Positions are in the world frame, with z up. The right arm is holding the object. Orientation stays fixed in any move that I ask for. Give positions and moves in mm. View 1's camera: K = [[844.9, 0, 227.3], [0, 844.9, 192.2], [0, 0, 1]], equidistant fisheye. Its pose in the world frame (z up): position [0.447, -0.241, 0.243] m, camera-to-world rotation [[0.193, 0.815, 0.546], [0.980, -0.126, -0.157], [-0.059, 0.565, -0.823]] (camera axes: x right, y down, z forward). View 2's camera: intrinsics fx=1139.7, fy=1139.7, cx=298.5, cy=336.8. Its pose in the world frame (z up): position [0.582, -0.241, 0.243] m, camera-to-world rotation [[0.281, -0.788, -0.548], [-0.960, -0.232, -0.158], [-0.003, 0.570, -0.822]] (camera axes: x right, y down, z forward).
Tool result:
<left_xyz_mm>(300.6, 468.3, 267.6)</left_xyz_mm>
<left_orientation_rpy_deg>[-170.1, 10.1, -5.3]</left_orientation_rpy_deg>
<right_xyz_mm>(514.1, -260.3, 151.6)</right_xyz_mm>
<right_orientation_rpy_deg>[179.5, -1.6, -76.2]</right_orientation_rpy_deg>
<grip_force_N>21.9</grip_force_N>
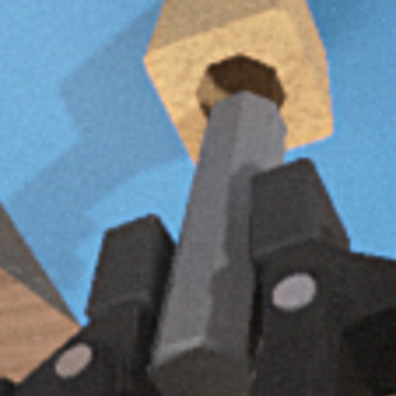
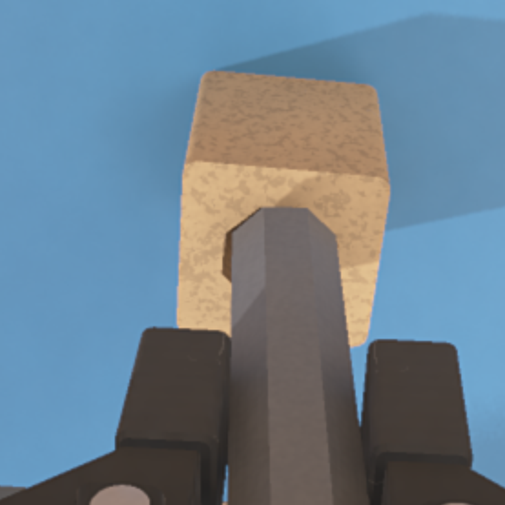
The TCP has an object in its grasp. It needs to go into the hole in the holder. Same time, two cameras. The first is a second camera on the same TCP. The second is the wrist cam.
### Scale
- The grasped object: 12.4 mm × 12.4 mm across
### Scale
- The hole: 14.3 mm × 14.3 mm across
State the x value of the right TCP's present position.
514.1 mm
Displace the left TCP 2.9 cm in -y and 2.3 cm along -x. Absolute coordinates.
(277.6, 439.3, 267.6)
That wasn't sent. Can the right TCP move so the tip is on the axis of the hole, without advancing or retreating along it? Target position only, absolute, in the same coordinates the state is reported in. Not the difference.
(510.4, -260.8, 151.6)
